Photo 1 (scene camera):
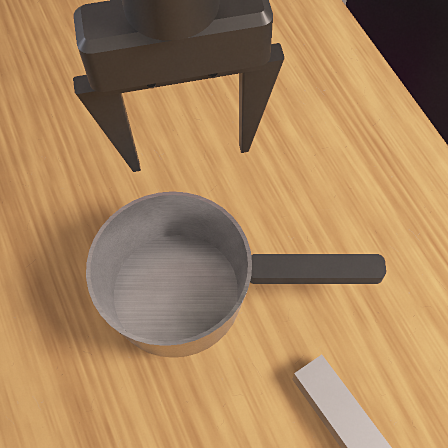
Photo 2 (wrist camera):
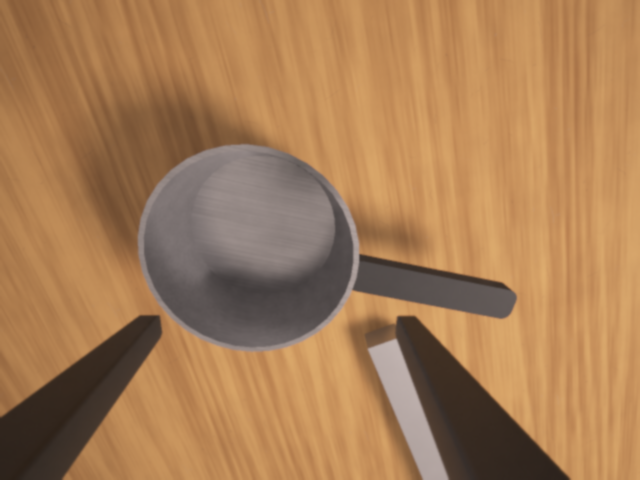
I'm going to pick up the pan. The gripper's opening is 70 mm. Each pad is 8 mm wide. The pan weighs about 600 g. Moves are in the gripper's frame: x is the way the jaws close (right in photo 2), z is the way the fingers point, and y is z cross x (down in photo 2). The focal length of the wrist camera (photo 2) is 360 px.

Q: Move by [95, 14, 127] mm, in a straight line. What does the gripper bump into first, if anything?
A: Nothing
